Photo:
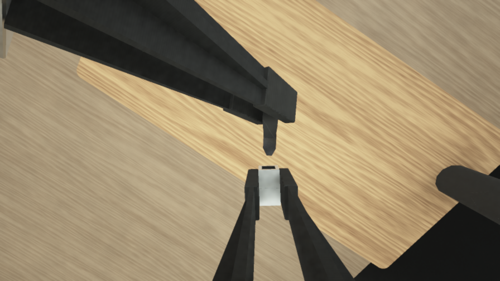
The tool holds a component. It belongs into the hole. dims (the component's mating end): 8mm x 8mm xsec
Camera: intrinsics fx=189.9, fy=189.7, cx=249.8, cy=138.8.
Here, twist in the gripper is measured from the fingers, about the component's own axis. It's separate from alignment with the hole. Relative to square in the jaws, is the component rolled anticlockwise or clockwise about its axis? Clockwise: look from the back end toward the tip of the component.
Anticlockwise
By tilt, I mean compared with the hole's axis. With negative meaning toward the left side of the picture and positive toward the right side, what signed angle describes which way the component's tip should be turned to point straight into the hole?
+4.5°
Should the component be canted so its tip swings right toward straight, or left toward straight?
Right
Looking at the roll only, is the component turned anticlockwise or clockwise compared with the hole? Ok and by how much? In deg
Hard to tell from this view: somewhere between 33.0 degrees clockwise and 5.0 degrees anticlockwise. I'd look again from closer, or from another side.
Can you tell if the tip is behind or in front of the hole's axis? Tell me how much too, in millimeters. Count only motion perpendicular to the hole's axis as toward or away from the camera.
Can't tell exactly from this view: probably between 12.0 mm in front and 0.0 mm. A closer look or another angle would help.
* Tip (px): (269, 155)
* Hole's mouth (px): (268, 167)
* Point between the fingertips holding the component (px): (275, 109)
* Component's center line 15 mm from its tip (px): (270, 132)
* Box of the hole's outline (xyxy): [262, 165, 275, 169]
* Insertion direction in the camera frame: [0.04, 1.00, 0.09]
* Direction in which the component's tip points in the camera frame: [-0.04, 1.00, 0.02]
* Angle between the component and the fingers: 80.1 degrees
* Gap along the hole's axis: 9.6 mm
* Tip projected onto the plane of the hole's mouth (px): (269, 170)
